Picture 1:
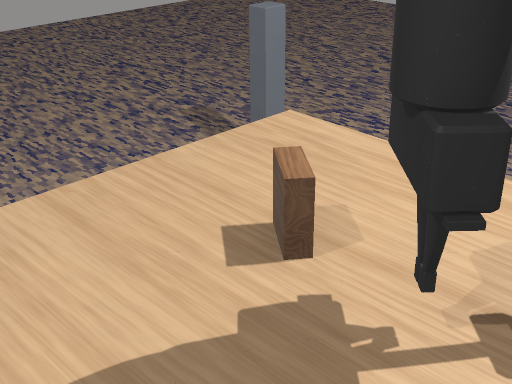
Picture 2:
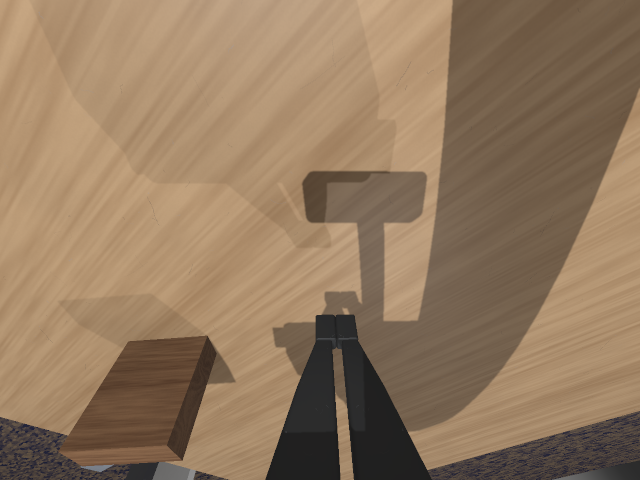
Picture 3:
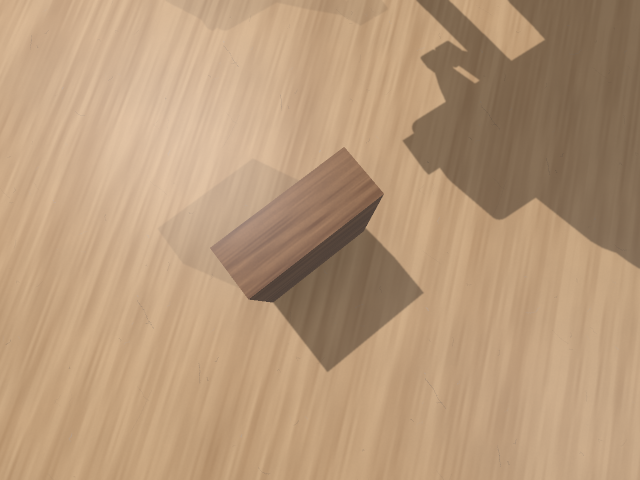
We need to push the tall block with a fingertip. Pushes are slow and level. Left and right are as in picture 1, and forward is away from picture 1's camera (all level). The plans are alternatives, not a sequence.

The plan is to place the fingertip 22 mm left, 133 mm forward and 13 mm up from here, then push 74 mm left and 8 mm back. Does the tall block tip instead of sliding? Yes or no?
Yes

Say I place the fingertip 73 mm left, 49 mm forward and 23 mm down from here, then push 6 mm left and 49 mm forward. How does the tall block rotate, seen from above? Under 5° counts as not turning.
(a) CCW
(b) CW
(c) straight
c
